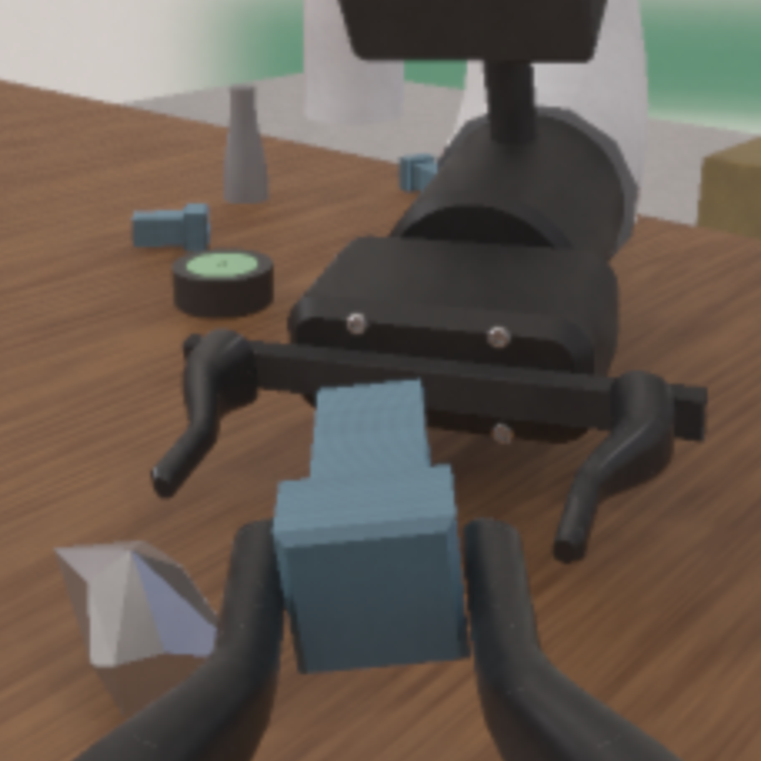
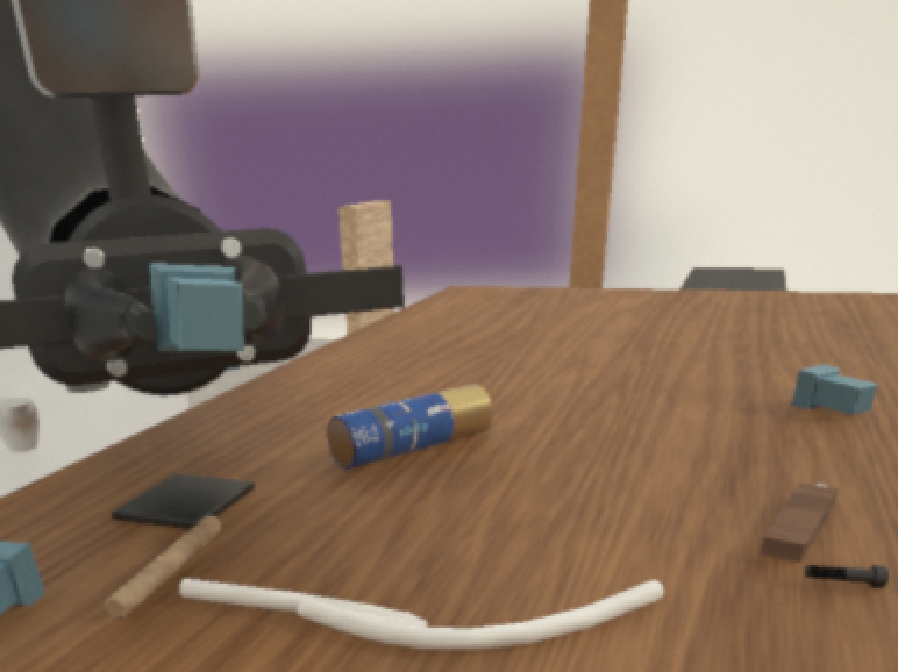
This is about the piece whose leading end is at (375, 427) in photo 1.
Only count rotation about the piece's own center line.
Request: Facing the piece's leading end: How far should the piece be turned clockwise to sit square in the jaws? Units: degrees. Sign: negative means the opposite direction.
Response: -7
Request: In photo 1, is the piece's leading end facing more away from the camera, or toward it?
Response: Away
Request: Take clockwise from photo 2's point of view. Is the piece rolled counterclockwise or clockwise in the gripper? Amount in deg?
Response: Clockwise, 7°
